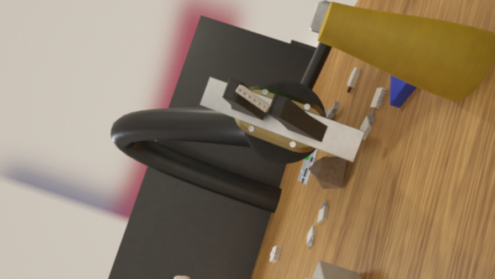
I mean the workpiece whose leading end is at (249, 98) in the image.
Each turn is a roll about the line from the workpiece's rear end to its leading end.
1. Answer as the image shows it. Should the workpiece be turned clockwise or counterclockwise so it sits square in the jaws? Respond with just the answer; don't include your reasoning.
Counterclockwise
